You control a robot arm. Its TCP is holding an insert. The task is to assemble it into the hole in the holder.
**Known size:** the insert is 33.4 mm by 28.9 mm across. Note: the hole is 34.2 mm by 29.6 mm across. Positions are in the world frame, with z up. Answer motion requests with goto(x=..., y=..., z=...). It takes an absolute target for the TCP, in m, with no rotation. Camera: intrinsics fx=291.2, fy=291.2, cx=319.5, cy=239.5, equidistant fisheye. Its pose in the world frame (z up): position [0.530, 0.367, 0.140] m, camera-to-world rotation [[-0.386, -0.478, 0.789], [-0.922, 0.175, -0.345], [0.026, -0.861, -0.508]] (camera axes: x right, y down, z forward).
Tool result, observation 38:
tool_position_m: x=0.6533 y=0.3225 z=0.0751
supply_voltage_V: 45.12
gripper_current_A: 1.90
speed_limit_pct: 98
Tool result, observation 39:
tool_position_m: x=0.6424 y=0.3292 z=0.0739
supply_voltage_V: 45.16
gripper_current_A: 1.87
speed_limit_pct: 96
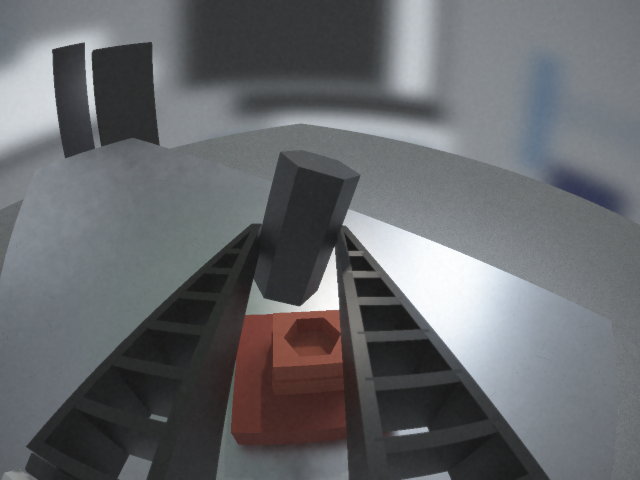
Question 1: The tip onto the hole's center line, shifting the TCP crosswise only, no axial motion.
goto(x=0.6406, y=0.3149, z=0.0739)

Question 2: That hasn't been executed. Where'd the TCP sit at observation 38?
x=0.6533 y=0.3225 z=0.0751

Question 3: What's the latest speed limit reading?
96%
